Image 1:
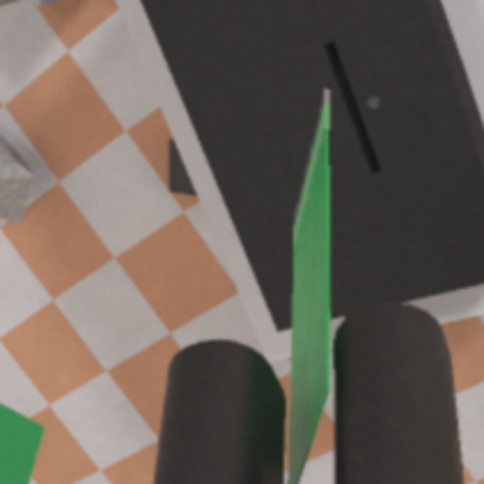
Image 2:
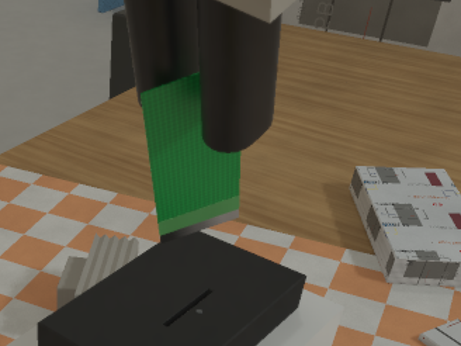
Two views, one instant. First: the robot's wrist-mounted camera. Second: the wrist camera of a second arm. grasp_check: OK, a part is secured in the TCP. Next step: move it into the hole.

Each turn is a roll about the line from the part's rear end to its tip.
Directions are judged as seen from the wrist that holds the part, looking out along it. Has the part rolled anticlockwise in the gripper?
No
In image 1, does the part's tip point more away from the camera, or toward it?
Away
